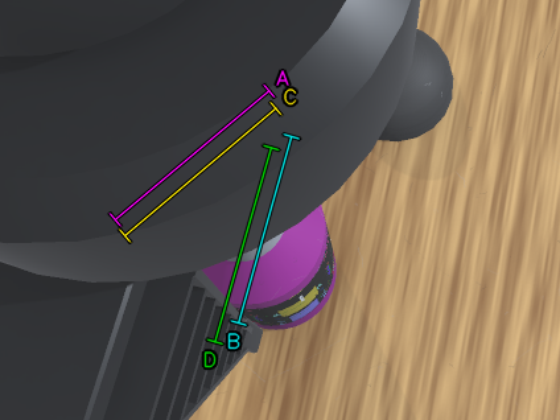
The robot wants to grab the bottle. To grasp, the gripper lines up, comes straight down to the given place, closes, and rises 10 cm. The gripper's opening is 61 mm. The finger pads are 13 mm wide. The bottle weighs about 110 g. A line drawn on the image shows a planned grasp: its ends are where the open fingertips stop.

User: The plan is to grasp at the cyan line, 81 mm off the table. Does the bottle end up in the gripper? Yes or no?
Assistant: Yes
